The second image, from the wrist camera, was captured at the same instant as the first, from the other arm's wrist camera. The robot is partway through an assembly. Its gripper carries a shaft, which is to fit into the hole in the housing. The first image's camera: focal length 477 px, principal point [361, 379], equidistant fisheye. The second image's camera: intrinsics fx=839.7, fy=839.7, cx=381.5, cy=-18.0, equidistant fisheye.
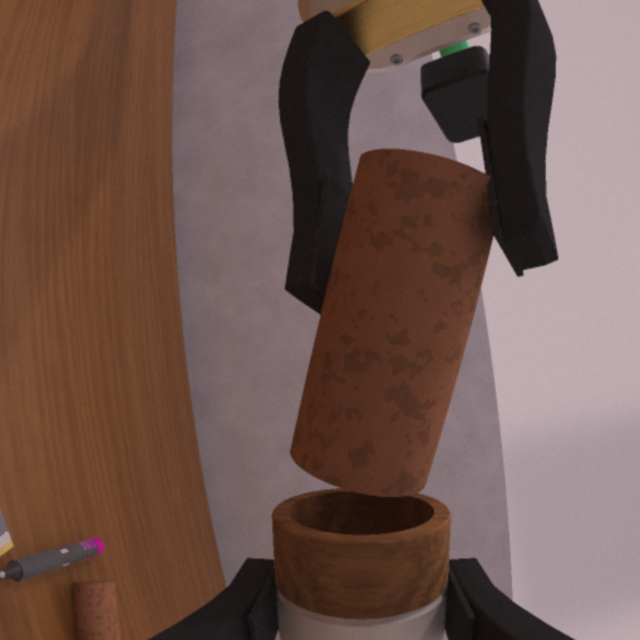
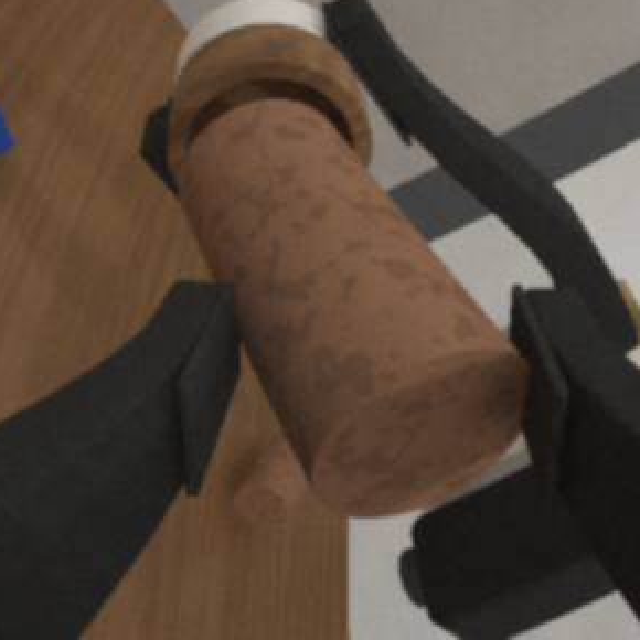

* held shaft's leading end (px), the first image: [358, 464]
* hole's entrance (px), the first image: [361, 509]
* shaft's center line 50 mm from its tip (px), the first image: [416, 236]
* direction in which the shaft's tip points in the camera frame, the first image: [-0.24, 0.96, 0.18]
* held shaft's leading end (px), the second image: [262, 176]
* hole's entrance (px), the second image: [270, 152]
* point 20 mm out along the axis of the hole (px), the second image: [274, 216]
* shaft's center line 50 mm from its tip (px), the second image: [382, 370]
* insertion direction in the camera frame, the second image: [-0.15, -0.36, 0.92]
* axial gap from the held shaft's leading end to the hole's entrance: 9.8 mm
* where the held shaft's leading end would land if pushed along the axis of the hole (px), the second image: [261, 146]
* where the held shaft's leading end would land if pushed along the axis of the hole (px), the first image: [358, 506]
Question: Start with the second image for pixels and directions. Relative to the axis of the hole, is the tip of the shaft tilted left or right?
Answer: left
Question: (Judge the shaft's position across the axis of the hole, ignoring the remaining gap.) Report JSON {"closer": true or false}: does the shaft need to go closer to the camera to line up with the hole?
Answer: {"closer": false}
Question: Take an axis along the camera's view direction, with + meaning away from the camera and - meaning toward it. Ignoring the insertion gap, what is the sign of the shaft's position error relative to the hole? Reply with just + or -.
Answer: -
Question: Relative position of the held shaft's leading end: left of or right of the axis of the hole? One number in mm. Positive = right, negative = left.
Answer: -1.6
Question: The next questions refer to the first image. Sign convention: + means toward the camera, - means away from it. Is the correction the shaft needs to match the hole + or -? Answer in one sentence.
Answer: The correction is +.
